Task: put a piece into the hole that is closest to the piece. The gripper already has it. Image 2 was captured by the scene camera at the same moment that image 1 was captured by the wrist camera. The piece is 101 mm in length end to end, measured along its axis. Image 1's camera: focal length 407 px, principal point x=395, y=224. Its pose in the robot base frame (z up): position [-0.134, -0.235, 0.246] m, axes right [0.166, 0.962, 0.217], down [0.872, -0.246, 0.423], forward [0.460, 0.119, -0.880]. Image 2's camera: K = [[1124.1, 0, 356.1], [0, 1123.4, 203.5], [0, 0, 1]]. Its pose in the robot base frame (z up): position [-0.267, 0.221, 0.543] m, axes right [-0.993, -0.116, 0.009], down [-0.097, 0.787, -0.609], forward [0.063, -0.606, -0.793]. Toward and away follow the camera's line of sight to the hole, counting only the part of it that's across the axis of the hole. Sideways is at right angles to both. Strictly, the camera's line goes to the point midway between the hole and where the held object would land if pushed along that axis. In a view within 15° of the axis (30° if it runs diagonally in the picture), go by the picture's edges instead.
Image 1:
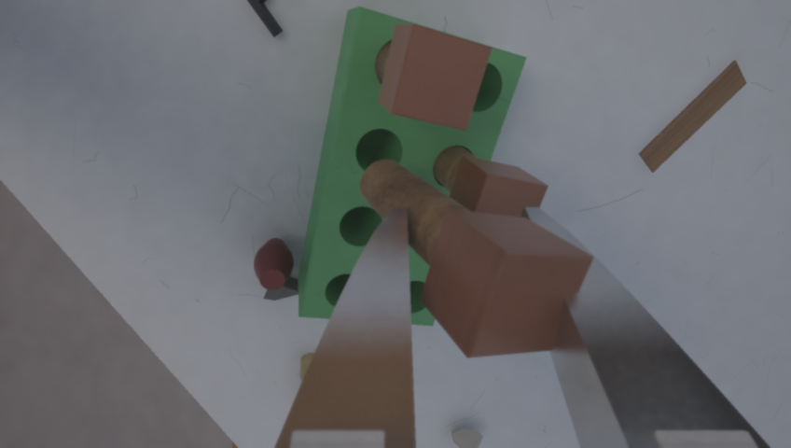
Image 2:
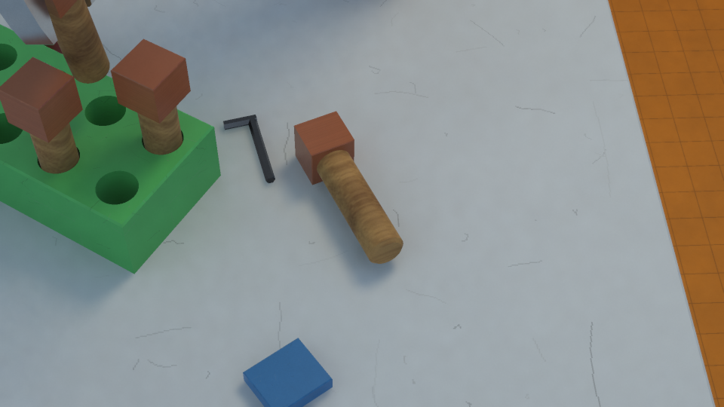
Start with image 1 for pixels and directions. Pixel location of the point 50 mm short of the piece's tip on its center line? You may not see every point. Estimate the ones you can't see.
x=434, y=225
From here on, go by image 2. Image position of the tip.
x=91, y=69
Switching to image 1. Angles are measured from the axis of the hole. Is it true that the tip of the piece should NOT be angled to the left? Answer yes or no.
yes
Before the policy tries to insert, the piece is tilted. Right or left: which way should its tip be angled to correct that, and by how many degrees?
Right, 10 degrees
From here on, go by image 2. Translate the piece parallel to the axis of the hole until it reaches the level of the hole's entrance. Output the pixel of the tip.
x=100, y=103
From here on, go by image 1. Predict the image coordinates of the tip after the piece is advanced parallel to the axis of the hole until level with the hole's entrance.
x=371, y=163
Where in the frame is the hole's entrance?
x=379, y=152
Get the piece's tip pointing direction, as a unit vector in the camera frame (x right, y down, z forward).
[-0.39, -0.39, 0.83]
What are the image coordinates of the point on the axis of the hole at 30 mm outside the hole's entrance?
x=391, y=170
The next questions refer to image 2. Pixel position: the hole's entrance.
x=105, y=110
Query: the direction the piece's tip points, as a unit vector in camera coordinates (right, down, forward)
[0.03, 0.46, 0.89]
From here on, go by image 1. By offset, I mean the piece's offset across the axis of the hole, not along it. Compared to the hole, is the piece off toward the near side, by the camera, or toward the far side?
Toward the far side, 2.6 mm.
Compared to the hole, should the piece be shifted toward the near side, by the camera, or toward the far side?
Toward the near side, 2.6 mm.
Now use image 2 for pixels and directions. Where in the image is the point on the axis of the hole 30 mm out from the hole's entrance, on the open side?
x=96, y=75
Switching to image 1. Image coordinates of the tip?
x=381, y=182
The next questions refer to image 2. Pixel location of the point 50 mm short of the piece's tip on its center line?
x=68, y=16
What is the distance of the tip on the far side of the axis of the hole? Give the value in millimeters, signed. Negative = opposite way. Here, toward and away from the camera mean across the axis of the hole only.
6.6
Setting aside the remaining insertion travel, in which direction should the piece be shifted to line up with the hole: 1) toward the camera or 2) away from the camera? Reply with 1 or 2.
1
